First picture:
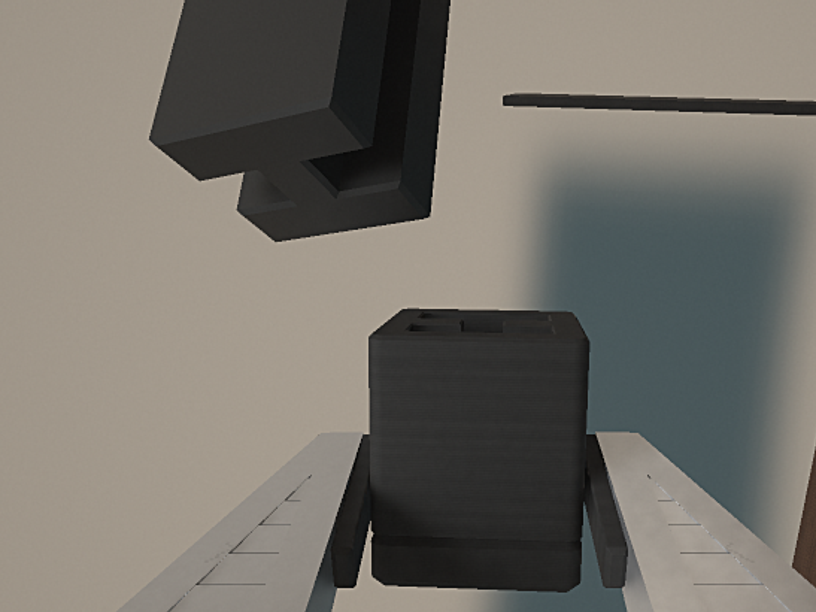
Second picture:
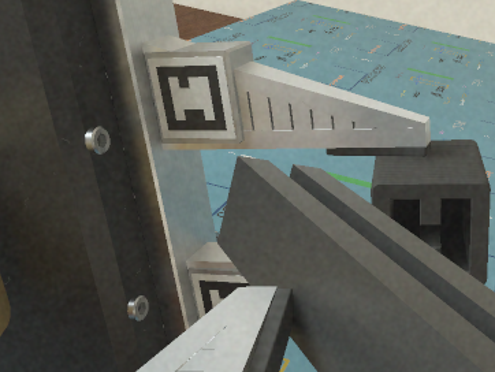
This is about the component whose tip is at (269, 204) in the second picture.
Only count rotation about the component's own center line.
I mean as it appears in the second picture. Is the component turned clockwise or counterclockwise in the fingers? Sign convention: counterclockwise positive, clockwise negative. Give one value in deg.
-19.7

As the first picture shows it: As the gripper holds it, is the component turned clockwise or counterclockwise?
Counterclockwise

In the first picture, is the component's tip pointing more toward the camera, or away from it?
Toward

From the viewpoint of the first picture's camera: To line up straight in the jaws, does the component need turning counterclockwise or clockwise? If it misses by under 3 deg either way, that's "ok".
Clockwise
